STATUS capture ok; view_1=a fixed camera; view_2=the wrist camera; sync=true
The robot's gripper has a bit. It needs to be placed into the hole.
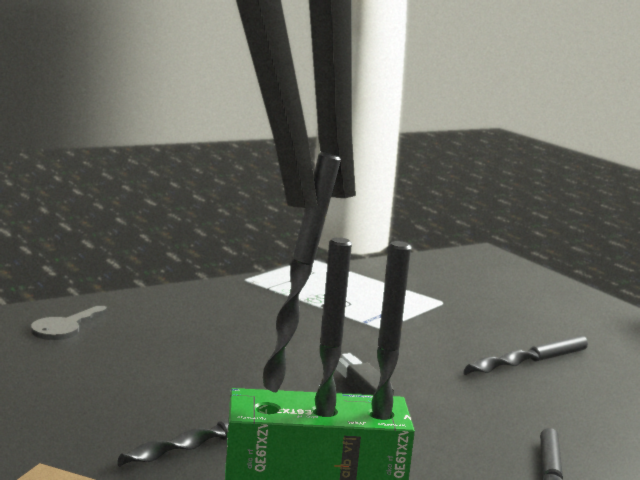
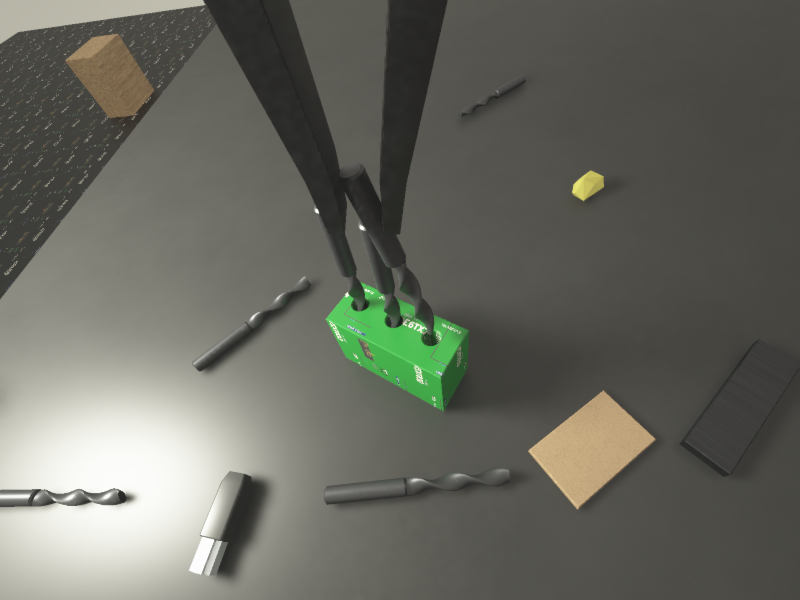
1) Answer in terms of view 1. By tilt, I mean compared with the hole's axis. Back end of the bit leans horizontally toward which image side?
Right

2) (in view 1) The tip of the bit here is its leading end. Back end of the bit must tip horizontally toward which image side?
Left

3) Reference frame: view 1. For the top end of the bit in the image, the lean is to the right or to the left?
right

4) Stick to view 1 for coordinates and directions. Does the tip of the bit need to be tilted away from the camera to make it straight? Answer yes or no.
yes

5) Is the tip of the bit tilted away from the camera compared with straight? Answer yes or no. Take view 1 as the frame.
no

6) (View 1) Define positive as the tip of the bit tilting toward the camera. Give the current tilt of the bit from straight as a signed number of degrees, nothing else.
6
